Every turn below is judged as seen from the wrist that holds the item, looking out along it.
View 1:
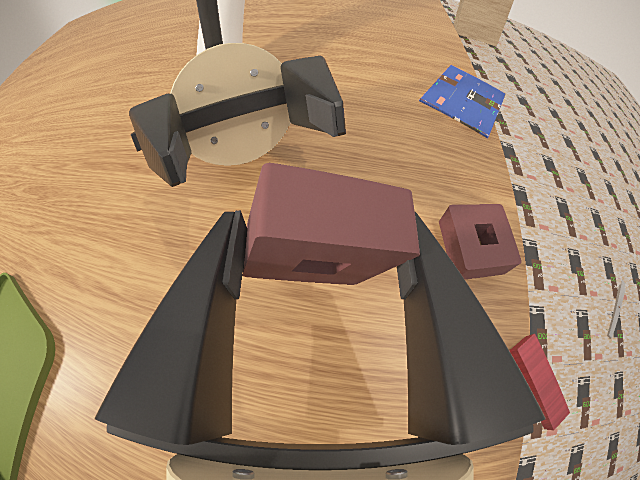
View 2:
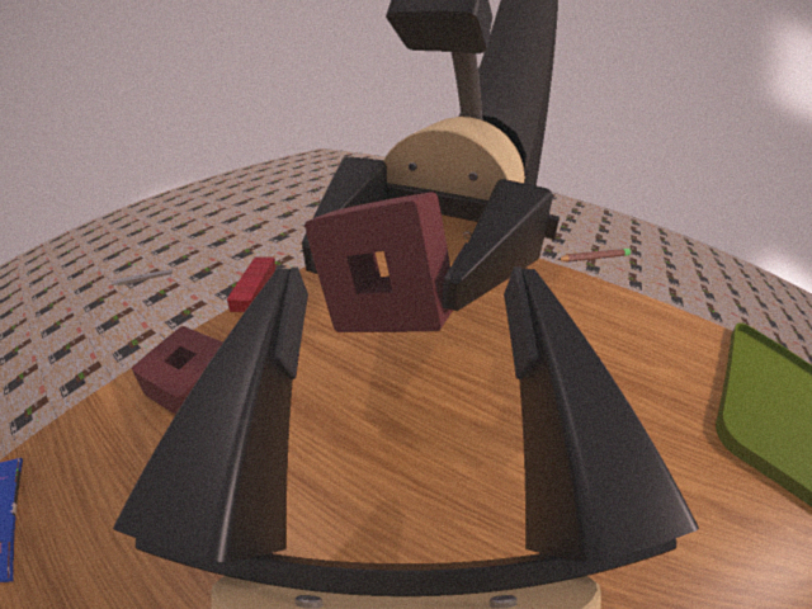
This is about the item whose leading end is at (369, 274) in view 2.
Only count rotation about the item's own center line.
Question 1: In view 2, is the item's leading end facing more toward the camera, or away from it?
Toward
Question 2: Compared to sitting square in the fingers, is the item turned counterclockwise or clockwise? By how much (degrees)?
19° clockwise
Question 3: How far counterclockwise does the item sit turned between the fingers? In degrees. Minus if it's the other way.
-19
